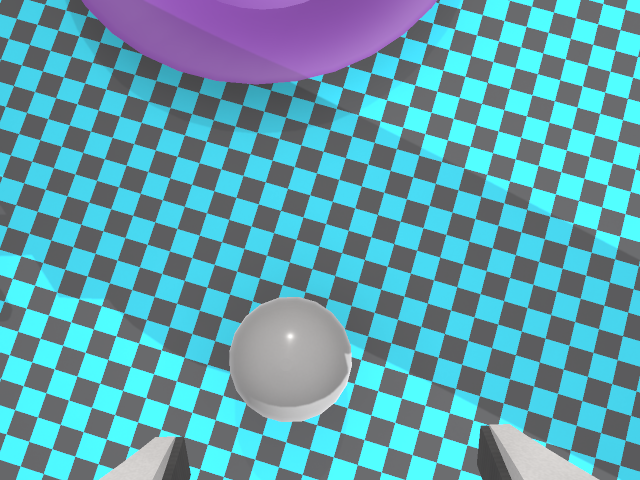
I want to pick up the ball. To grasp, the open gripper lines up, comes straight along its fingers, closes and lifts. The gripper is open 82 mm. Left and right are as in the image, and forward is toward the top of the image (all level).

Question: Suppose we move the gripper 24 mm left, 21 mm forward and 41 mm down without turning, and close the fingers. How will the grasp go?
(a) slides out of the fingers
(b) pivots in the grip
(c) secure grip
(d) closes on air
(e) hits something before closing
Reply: c
